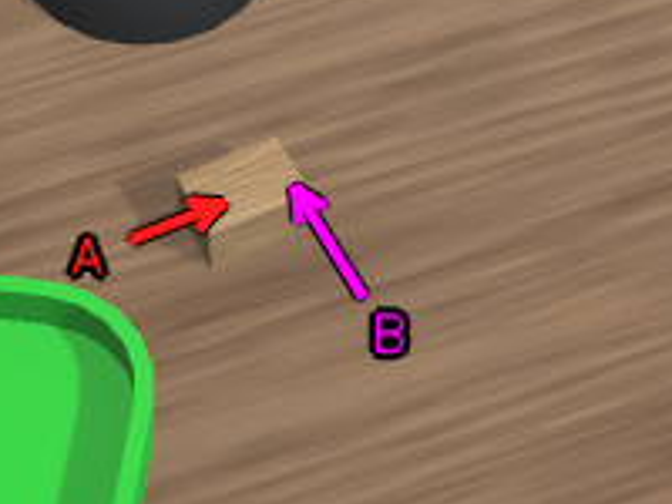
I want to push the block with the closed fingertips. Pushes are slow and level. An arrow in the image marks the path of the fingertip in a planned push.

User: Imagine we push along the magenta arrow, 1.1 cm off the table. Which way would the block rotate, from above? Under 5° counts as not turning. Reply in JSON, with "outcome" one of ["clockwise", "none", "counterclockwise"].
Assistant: {"outcome": "counterclockwise"}
